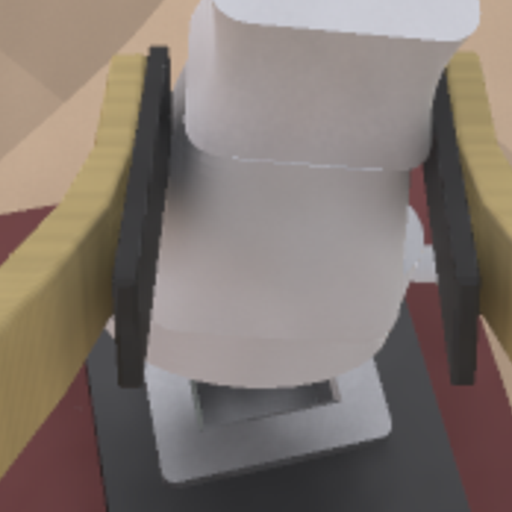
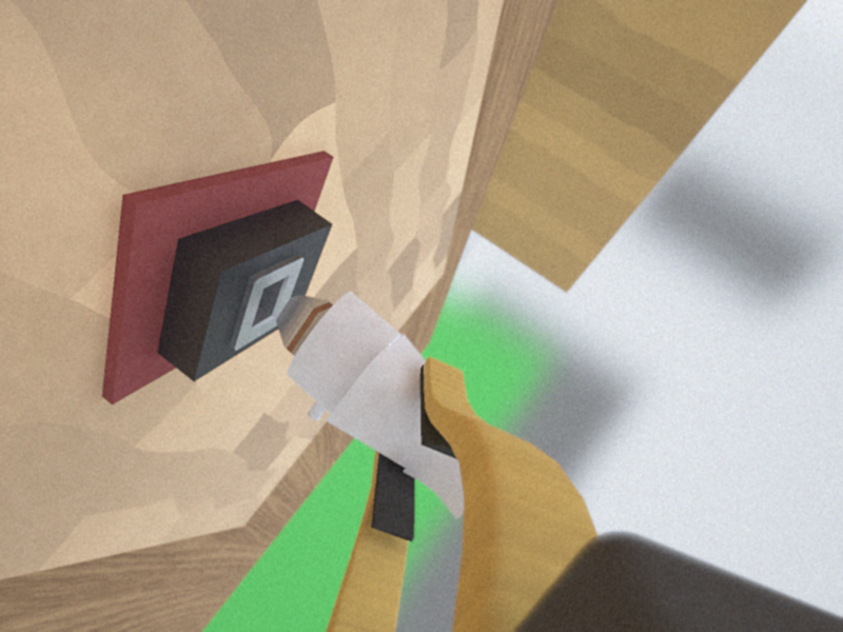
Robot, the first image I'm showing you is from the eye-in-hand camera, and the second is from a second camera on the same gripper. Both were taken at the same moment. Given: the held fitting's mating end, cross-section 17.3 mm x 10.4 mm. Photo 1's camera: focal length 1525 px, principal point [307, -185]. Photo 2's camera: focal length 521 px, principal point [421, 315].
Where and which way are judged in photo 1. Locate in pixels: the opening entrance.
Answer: [261, 372]

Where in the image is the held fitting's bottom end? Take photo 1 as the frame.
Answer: [231, 362]

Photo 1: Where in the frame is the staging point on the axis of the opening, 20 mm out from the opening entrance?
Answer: [267, 300]

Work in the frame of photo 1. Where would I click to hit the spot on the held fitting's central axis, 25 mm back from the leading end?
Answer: [258, 263]

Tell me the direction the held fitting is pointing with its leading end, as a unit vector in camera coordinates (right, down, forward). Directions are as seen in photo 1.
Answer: [-0.16, 0.71, 0.68]

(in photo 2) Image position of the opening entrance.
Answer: [269, 304]

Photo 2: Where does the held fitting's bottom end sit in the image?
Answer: [287, 307]

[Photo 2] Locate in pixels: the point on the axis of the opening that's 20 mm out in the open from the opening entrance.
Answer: [316, 339]

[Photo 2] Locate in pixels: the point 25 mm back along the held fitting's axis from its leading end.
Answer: [345, 358]

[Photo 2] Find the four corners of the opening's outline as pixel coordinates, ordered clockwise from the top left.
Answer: [264, 289], [287, 278], [273, 317], [252, 329]

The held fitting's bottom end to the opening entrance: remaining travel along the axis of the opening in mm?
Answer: 7 mm

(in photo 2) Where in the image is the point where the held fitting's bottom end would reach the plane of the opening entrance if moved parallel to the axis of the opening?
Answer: [270, 294]

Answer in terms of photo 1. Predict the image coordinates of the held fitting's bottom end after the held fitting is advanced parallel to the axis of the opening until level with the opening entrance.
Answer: [230, 386]

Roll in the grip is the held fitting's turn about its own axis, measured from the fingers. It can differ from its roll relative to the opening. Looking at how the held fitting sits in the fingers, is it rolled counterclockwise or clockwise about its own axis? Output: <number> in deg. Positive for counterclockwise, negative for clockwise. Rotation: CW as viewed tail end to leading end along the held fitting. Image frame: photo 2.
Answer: +0.2

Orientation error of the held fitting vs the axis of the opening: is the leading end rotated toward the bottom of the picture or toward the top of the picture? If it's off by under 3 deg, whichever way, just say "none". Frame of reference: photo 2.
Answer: up

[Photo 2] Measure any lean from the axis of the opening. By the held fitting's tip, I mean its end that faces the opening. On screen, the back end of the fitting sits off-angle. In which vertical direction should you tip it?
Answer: Up

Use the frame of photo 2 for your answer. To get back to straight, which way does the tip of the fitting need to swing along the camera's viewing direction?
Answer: Away from the camera

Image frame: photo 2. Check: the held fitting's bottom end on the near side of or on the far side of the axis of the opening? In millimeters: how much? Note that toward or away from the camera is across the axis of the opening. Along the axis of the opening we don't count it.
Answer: 4 mm to the near side

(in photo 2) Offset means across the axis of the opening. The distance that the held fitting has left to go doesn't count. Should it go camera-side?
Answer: No.

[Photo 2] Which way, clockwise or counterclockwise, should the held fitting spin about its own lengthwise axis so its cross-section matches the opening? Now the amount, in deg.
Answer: 13.1 deg counterclockwise

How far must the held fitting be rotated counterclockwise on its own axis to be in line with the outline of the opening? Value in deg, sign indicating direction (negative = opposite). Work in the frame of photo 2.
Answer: +13.1

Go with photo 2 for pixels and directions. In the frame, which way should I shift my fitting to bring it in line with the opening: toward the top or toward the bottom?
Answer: bottom

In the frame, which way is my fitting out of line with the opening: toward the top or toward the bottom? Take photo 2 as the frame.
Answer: top

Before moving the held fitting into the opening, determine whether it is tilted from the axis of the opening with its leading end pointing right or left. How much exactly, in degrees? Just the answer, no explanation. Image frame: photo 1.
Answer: 5.7 deg left
